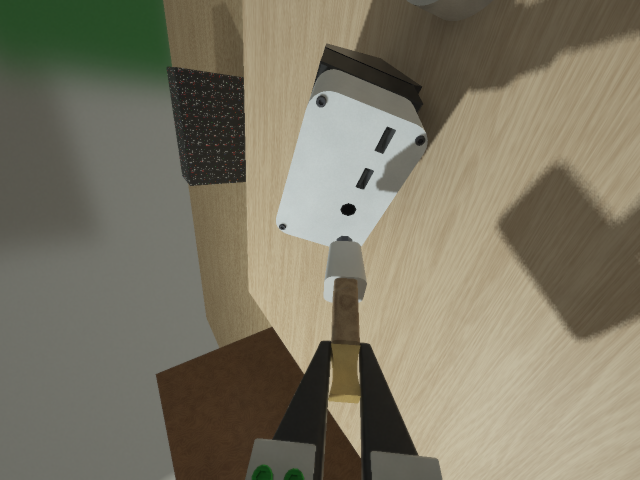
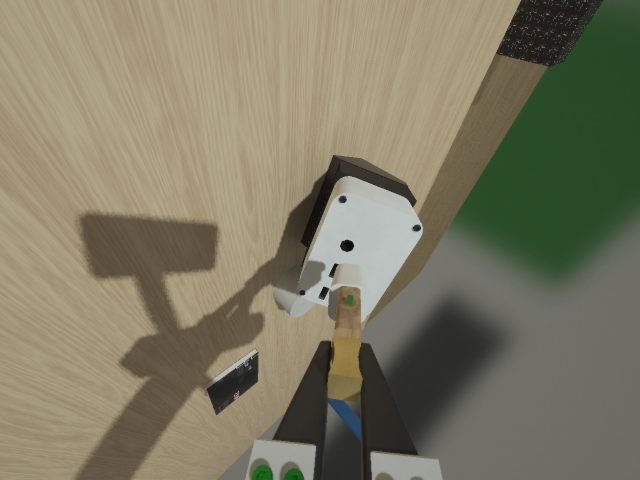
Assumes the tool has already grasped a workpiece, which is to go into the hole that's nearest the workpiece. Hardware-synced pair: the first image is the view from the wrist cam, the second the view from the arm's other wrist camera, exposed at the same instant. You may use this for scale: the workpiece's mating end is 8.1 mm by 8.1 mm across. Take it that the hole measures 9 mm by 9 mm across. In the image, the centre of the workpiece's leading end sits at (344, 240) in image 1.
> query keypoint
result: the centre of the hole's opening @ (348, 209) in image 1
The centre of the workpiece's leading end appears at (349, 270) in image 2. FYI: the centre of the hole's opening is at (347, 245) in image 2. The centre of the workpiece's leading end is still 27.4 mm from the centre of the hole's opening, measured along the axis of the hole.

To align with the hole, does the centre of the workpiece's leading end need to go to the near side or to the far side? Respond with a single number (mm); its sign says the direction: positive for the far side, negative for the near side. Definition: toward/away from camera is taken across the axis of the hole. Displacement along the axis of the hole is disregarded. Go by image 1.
1
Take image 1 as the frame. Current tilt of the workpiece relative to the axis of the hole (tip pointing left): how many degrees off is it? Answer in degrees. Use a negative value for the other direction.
1
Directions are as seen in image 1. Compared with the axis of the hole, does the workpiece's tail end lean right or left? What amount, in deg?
1° right
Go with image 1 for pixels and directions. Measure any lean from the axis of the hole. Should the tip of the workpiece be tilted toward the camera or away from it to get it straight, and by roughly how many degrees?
Away from the camera, 3°
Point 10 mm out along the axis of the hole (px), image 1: (348, 220)
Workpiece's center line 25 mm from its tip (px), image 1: (344, 280)
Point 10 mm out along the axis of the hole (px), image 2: (346, 253)
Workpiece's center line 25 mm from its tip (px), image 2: (348, 297)
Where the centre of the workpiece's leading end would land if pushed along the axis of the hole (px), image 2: (349, 246)
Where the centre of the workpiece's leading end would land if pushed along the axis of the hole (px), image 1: (345, 208)
